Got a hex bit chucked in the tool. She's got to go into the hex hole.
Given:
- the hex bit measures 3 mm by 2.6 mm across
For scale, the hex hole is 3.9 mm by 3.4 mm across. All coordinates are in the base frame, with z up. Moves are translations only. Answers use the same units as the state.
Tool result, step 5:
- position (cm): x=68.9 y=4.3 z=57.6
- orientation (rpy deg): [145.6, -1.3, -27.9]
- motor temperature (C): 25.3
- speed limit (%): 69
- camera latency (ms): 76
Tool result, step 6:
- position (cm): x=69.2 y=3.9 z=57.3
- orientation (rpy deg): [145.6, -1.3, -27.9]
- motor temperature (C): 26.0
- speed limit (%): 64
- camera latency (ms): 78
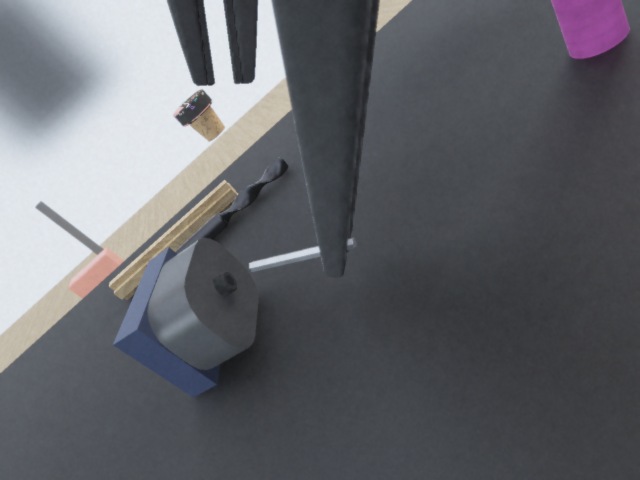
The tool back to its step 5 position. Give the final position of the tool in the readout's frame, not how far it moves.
x=68.9 y=4.3 z=57.6
